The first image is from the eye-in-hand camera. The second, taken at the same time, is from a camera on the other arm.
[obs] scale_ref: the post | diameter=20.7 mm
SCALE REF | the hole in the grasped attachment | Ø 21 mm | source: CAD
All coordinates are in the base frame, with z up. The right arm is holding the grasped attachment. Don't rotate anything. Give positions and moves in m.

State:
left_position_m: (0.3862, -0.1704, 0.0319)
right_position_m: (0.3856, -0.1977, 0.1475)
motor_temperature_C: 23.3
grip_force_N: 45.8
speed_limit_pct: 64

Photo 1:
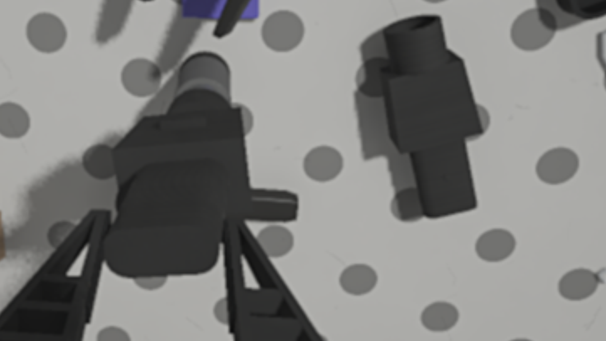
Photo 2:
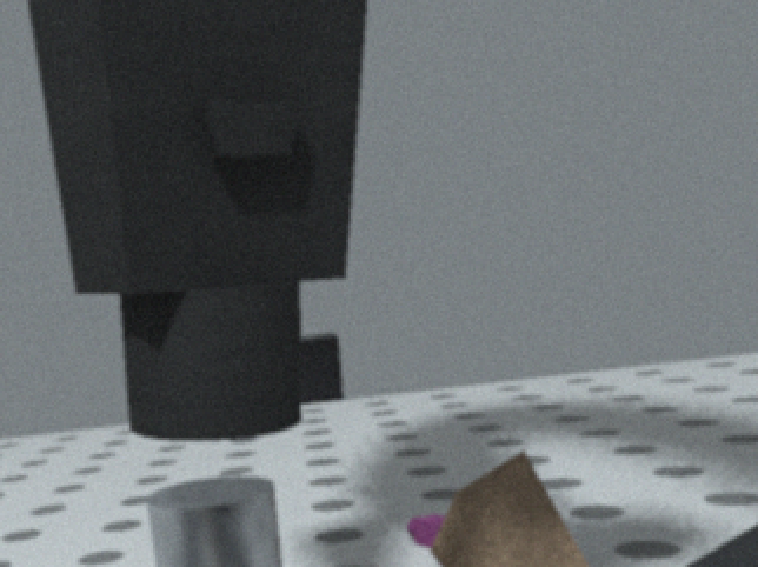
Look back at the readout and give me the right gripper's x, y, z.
(0.3856, -0.1977, 0.1475)
